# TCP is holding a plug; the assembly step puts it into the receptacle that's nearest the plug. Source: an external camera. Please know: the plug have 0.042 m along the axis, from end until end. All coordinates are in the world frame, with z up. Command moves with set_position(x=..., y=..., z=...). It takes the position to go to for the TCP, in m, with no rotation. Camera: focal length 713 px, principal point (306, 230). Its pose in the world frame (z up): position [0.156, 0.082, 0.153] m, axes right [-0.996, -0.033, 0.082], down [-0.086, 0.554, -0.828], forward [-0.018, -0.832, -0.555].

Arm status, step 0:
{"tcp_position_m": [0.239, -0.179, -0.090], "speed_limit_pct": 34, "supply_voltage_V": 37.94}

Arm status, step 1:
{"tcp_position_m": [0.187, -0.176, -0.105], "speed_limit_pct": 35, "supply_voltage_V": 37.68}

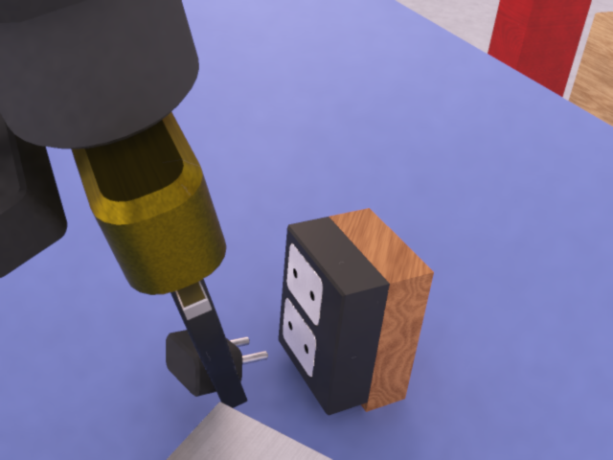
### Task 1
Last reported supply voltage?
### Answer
37.68 V
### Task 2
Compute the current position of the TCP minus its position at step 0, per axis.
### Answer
[-0.052, 0.003, -0.015]
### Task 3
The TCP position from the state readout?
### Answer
[0.187, -0.176, -0.105]
